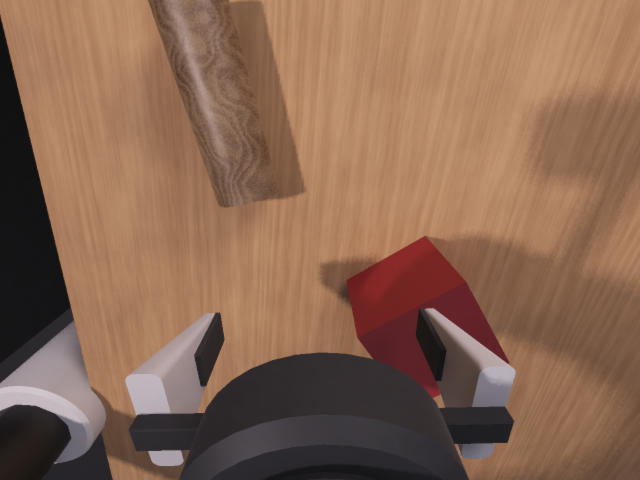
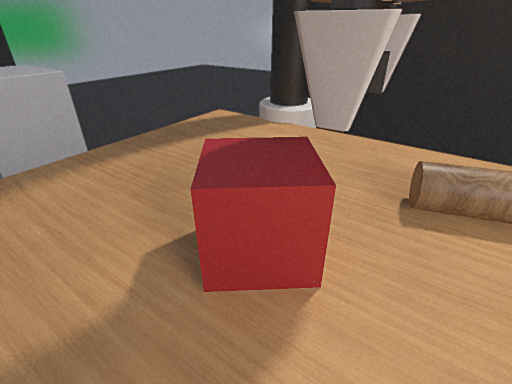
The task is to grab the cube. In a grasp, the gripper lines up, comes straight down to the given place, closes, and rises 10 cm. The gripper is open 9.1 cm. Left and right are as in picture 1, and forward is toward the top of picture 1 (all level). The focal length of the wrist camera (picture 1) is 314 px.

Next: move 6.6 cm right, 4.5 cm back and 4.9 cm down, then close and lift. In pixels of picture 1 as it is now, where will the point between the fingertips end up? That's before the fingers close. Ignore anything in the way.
[418, 332]

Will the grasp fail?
No.

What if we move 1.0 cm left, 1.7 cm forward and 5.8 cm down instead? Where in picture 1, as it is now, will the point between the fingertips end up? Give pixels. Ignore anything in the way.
[303, 242]

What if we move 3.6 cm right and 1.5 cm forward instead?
[398, 296]

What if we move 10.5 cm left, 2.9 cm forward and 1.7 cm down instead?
[100, 253]

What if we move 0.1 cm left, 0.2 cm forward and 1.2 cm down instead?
[317, 305]

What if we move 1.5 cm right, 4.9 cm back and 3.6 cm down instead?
[342, 352]

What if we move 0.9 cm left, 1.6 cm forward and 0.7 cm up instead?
[298, 304]

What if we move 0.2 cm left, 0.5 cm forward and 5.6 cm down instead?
[315, 262]

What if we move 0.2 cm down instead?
[319, 320]
